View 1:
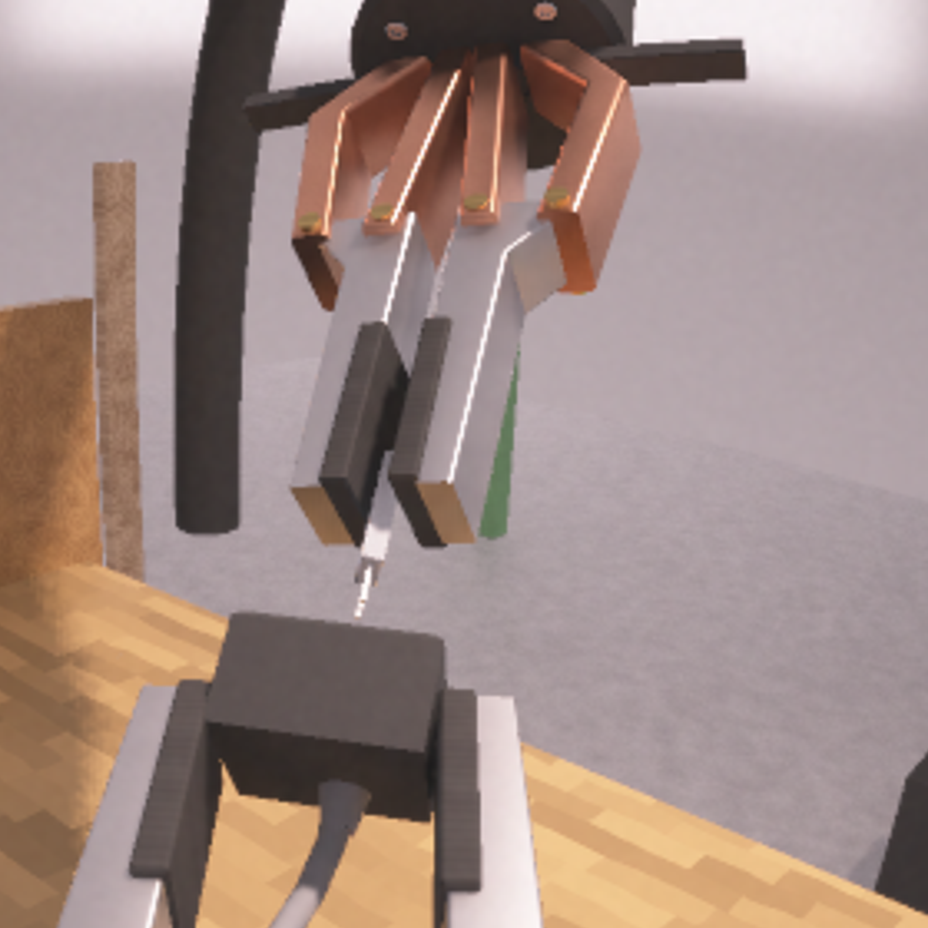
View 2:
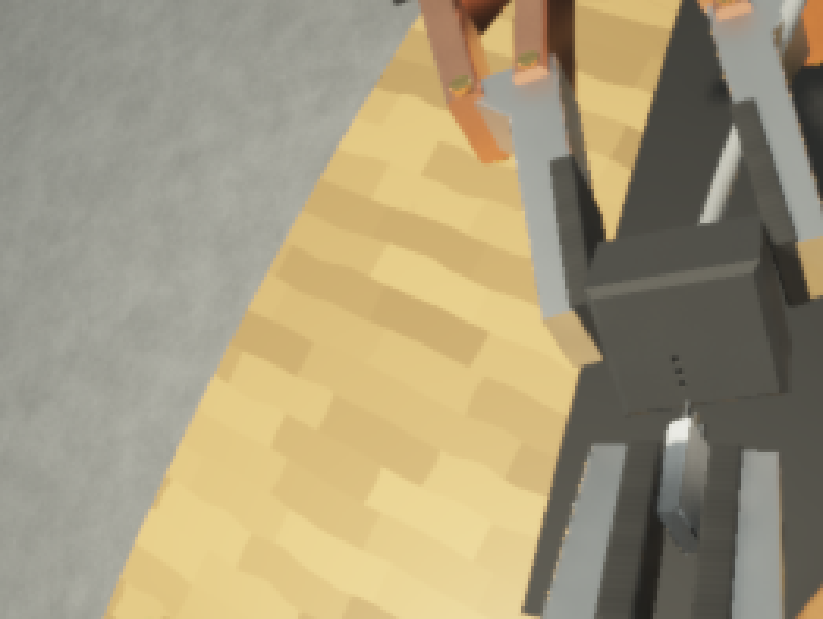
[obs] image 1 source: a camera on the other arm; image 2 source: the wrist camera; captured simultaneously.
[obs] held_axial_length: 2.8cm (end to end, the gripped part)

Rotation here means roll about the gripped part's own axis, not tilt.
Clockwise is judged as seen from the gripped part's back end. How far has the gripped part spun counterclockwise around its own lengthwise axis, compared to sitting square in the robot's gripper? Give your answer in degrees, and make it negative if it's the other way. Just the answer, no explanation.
26.4
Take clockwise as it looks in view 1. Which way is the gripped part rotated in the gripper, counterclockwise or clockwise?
Clockwise
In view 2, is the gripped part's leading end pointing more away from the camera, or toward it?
Away
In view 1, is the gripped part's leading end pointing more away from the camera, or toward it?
Toward
